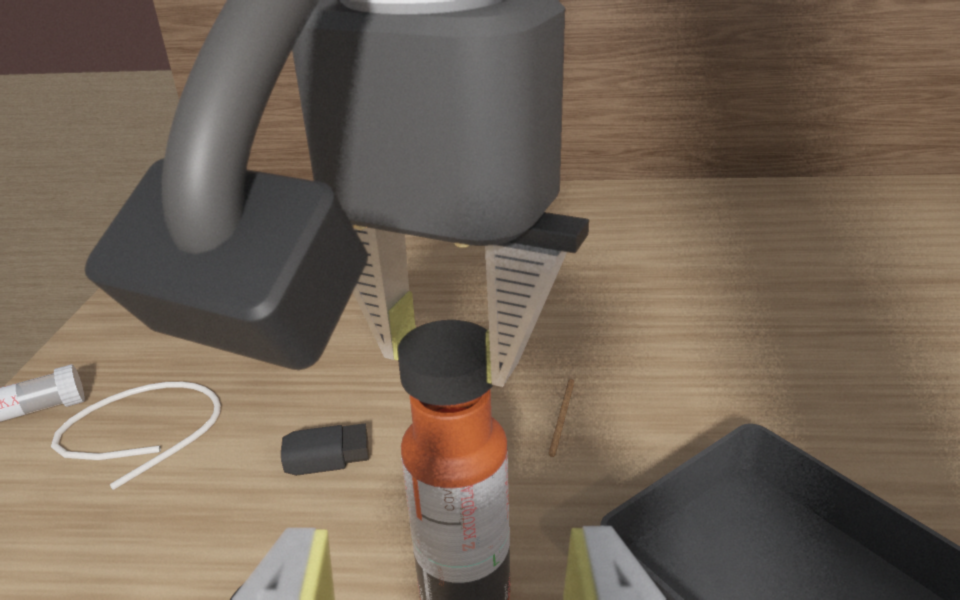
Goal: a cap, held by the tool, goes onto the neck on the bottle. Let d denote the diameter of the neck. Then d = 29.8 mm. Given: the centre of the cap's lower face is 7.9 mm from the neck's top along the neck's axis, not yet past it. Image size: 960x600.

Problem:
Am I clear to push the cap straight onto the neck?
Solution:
Yes. It's lined up and straight, so slide it straight on.
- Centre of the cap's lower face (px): [448, 374]
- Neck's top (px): [449, 391]
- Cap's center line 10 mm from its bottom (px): [447, 351]
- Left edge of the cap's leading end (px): [400, 378]
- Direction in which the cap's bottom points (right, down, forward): [0.03, 0.85, 0.53]
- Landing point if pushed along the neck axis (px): [450, 391]
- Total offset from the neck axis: 0.2 mm
